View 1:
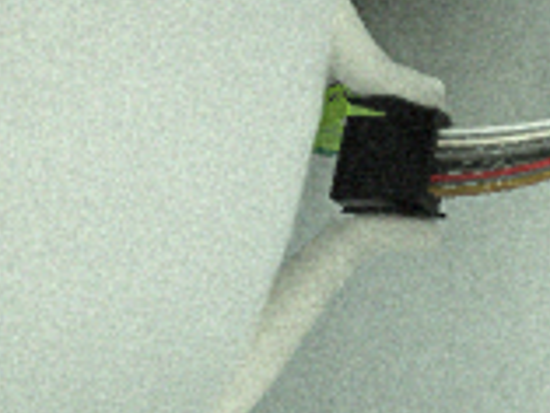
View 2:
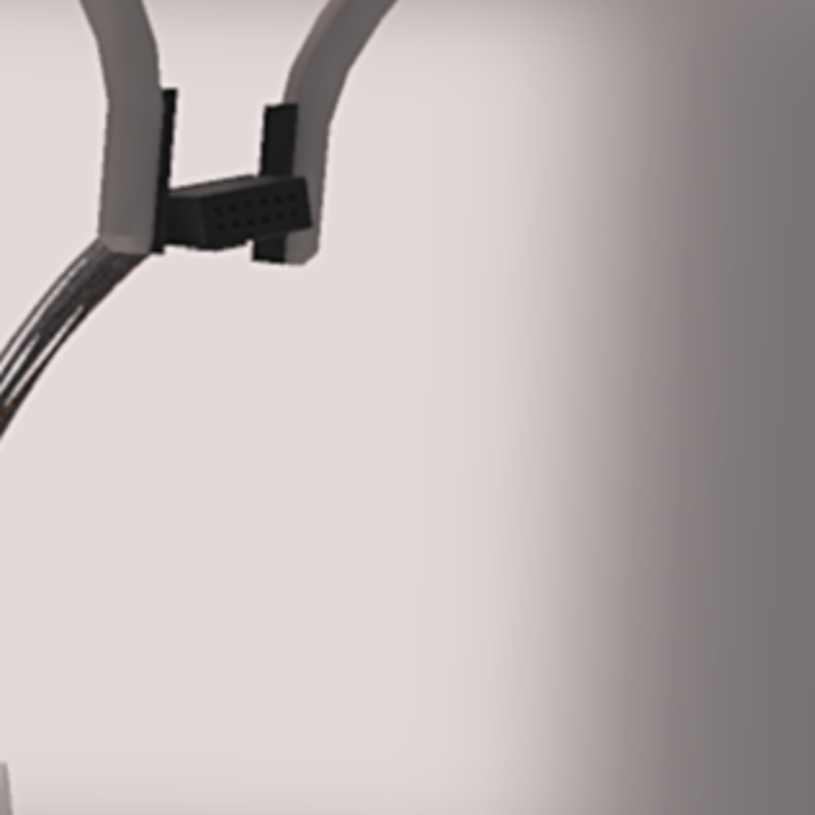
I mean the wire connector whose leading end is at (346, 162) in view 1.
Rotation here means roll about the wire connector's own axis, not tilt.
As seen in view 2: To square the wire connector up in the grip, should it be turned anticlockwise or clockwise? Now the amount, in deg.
clockwise, 14°
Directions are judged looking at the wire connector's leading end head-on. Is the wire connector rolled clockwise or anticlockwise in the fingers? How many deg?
anticlockwise, 14°
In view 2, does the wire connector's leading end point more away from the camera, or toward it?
toward
